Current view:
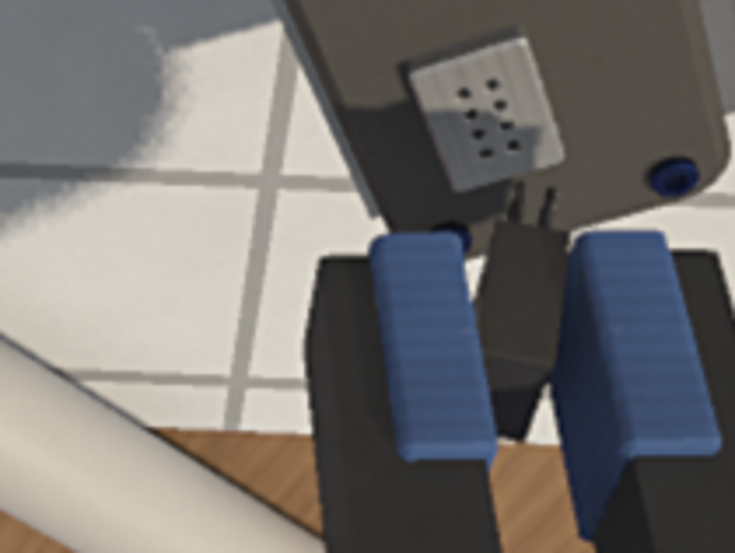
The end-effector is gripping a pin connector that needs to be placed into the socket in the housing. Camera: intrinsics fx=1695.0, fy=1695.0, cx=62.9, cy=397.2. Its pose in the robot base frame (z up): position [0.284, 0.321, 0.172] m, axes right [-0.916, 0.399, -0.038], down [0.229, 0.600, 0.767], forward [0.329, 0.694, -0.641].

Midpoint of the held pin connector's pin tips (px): (527, 217)
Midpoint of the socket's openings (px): (488, 121)
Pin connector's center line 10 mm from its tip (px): (514, 306)
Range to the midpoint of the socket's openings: 15.7 cm
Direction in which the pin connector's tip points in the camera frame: [0.26, -0.79, 0.55]
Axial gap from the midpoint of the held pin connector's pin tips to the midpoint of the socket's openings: 10.0 mm
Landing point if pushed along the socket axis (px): (511, 140)
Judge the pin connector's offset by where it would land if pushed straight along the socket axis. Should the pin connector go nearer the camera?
Yes
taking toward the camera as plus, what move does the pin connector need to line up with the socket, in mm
+2.8 mm
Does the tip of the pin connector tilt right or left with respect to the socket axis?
Right
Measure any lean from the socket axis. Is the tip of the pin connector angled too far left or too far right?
Too far right
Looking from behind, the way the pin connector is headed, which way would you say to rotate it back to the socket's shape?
Counterclockwise.
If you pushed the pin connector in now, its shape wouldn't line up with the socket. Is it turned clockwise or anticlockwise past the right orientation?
It's turned clockwise past it.
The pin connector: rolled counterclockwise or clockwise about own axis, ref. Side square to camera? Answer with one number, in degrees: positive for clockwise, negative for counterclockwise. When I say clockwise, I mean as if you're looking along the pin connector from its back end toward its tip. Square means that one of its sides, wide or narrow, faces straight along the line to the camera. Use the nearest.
6
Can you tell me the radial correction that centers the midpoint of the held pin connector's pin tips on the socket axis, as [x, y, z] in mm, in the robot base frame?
[1.4, -2.9, 0.0]
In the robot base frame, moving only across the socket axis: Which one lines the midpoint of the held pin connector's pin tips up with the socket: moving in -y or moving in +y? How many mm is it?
2.9 mm -y
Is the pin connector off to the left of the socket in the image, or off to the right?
It's off to the right.
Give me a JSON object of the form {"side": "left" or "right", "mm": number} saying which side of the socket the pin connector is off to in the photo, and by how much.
{"side": "right", "mm": 1.6}
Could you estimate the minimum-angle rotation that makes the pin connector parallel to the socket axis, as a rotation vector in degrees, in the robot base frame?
[-1, -14, 0]
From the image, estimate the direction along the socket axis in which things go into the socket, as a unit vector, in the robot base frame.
[0.00, 0.00, -1.00]
